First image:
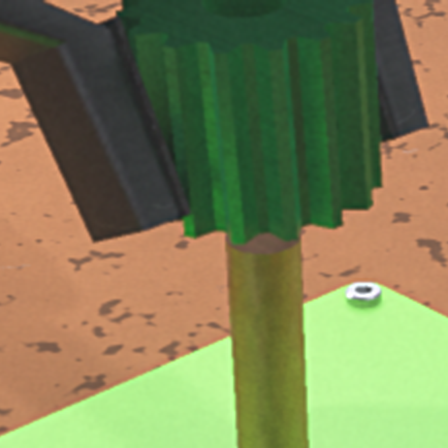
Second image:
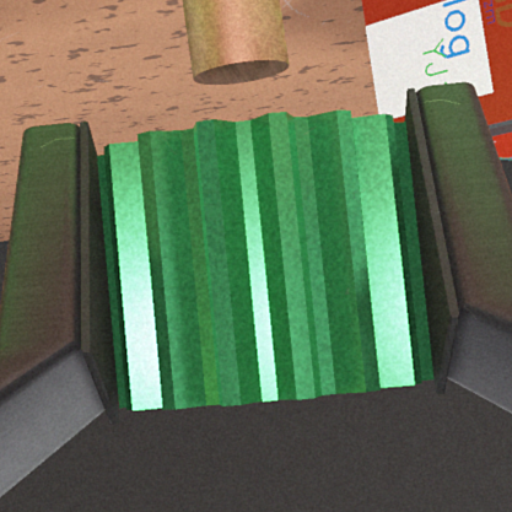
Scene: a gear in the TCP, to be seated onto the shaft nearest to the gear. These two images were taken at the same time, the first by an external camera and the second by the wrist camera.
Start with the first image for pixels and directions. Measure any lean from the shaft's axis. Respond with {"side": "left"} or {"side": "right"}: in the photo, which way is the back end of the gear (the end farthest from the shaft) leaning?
{"side": "left"}
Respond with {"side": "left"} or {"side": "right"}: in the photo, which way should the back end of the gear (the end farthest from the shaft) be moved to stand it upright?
{"side": "right"}
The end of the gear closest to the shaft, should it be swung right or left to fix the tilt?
It should be swung left.
